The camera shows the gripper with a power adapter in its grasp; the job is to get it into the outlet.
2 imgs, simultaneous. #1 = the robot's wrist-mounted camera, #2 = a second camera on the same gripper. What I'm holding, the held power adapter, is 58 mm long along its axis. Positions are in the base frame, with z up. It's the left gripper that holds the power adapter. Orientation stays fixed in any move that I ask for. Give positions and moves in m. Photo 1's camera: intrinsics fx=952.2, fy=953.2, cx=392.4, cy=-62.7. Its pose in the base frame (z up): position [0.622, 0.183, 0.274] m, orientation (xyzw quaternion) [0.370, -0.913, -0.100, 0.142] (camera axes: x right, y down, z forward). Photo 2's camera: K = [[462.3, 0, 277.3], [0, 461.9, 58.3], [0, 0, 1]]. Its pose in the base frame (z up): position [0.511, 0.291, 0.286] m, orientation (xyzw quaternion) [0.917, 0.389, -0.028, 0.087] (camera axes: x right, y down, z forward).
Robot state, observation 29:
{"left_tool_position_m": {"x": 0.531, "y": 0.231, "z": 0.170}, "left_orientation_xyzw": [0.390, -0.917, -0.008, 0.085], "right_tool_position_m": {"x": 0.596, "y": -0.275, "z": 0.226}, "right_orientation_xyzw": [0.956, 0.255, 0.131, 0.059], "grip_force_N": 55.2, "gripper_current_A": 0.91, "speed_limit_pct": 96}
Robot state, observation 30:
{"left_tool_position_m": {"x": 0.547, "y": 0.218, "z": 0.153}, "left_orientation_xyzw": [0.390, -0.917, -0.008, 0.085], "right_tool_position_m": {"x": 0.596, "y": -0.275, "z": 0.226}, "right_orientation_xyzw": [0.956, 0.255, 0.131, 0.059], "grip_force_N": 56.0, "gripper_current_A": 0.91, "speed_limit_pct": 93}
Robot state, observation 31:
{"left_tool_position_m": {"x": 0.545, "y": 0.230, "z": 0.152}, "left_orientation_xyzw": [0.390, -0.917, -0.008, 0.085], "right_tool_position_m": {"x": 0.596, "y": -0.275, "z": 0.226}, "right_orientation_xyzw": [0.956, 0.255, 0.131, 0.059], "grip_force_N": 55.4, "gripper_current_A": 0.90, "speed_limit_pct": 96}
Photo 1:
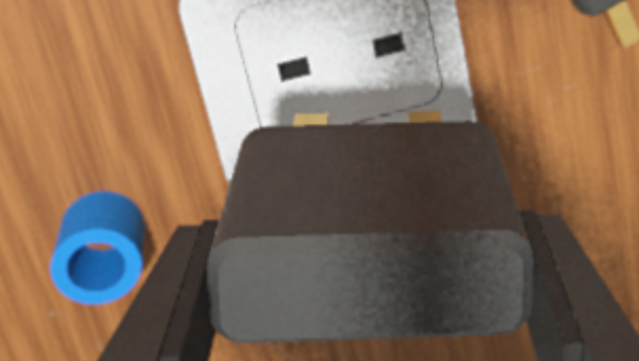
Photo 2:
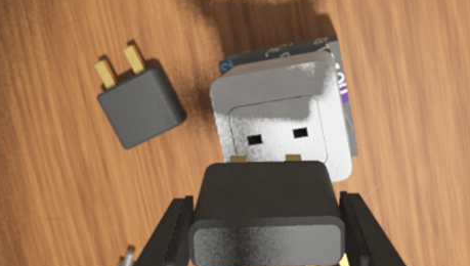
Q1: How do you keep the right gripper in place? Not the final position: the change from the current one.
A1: {"x": 0.000, "y": 0.000, "z": 0.000}
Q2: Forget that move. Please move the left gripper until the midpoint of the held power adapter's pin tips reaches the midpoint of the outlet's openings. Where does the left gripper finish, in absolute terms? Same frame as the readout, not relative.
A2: {"x": 0.546, "y": 0.231, "z": 0.121}
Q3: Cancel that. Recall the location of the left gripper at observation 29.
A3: {"x": 0.531, "y": 0.231, "z": 0.170}
